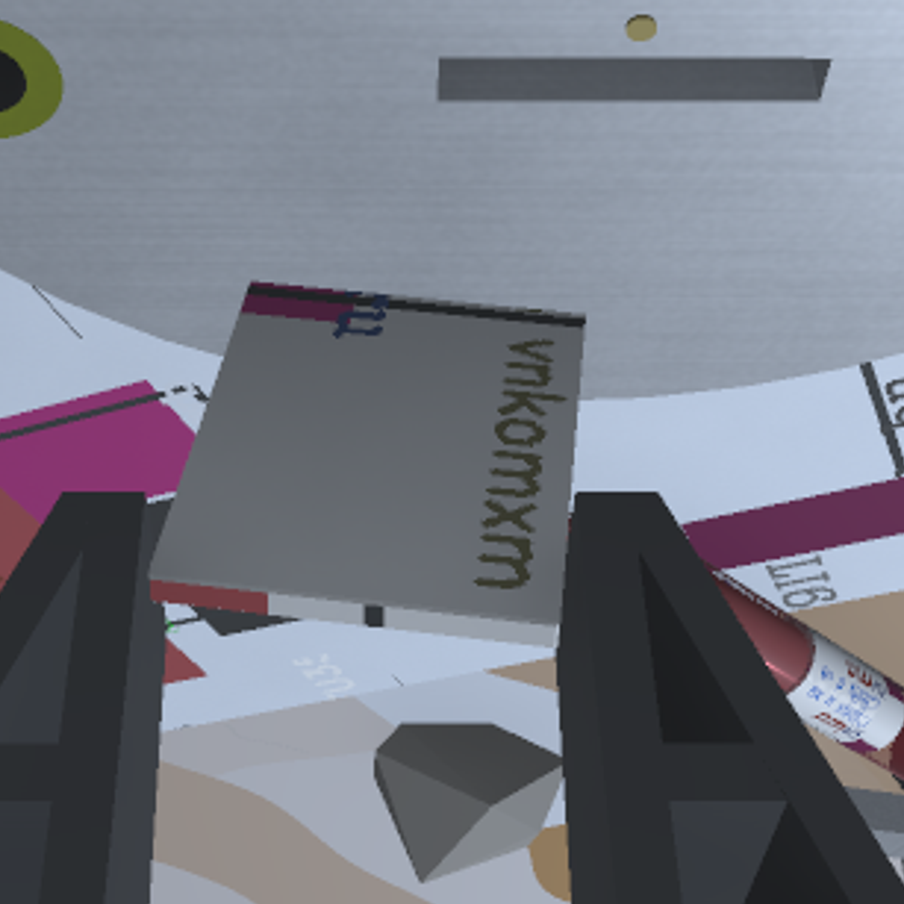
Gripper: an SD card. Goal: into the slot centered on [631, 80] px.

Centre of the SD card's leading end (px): [416, 308]
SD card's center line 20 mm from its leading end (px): [378, 483]
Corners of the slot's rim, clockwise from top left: [439, 57], [832, 58], [819, 102], [436, 101]
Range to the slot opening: 12.6 cm
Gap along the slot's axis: 7.7 mm
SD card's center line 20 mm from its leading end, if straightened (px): [420, 549]
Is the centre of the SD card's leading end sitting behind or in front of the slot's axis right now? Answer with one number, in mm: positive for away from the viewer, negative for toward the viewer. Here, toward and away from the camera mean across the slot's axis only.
13.2
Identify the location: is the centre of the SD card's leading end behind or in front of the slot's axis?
Behind
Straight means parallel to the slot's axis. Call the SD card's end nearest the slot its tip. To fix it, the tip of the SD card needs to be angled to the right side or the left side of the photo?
It needs to be angled to the left side.
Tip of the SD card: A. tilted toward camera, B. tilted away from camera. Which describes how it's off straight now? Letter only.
B
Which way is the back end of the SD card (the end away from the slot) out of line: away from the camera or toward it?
Toward it
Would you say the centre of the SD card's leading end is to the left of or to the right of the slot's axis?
Left
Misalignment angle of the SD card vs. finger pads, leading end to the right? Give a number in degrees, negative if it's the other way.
8
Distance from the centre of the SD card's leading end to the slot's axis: 20.6 mm
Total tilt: 20°
